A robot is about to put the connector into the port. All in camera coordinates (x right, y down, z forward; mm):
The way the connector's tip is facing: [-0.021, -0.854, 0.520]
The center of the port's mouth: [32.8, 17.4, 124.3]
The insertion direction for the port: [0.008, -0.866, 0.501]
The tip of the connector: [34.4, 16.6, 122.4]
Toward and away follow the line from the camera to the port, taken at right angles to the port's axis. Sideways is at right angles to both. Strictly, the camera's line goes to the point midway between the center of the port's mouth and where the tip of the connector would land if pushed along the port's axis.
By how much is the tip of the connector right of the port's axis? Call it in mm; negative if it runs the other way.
2.1

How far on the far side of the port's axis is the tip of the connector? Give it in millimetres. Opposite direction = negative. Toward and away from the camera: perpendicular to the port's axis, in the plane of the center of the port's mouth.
-1.5

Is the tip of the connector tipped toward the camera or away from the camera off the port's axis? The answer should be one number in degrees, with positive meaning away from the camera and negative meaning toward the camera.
1

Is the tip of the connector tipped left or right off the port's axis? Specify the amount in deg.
left, 2°
